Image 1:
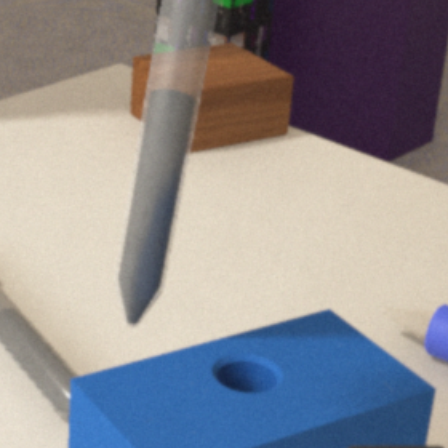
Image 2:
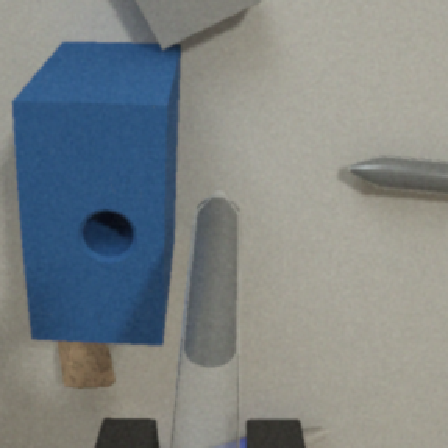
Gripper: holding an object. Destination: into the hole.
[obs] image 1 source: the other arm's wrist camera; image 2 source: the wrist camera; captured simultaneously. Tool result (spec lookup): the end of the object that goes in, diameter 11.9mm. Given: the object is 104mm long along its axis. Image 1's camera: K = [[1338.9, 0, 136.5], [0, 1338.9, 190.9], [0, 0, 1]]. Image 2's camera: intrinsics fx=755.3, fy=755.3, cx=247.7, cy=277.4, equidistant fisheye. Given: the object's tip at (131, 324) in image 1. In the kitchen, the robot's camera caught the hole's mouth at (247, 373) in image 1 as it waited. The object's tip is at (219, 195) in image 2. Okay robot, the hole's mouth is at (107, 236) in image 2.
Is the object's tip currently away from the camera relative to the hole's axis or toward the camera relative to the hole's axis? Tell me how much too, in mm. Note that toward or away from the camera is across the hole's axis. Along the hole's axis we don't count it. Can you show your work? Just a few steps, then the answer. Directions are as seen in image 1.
Image 1: tip at (131, 324), hole at (247, 373)
Image 2: tip at (219, 195), hole at (107, 236)
Let g be the gap along the axis, d the offset away from image 1's camera, and s the offset to the right in image 1
s ≈ -27.4 mm
In image 1 it looks 8.2 mm out along the axis: 0.84 g + 0.54 d + 0.03 s = 8.2
In image 2 it looks 24.4 mm across the axis (right is positive): 0.94 d - 0.33 s = 24.4
Solving: g = 0.2 mm, d = 16.3 mm
=> away, 16.3 mm
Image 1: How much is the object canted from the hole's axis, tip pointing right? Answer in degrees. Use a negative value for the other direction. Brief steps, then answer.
Tip at (131, 324)
50 mm back along its center line: (167, 128)
If it were straight, that would be at (143, 129)
The difference has a component of 23.5 px right
At about 4.52 px/mm, that's 23.5 / 4.52 = 5.2 mm
Its tail end leans asin(5.2 / 50) = 6° that way, so its tip points left
=> -6
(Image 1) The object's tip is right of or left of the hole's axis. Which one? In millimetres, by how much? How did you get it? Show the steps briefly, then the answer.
Tip at (131, 324), hole at (247, 373)
Gap along the axis ≈ 0.3 mm
Pushed straight in, it lands at (131, 325)
Its miss has a component of 119.2 px left
Scale that way ≈ 4.35 px/mm
Offset = 119.2 / 4.35 = 27.4 mm
=> left, 27.4 mm
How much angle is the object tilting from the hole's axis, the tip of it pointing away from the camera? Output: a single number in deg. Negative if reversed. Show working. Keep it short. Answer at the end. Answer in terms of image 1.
If it were straight, the object would be seen about 59° from end-on
It's seen about 62° from end-on
Its tail end leans 62 - 59 = 3° away from the camera, so its tip points toward the camera
=> -3
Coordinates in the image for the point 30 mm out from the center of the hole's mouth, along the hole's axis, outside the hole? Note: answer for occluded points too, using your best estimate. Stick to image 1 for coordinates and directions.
(259, 254)
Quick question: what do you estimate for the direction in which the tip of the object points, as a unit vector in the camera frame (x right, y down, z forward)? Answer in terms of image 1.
[-0.16, 0.91, 0.39]
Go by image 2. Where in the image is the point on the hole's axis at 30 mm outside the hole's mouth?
(90, 297)
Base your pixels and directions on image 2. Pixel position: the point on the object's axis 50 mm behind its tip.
(211, 323)
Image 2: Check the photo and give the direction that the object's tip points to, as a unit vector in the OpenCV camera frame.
[0.00, -0.60, 0.80]
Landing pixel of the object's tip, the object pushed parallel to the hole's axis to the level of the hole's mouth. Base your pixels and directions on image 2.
(219, 195)
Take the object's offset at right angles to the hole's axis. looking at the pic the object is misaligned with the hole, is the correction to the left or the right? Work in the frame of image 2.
to the left
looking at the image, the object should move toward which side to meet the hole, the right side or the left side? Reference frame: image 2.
the left side
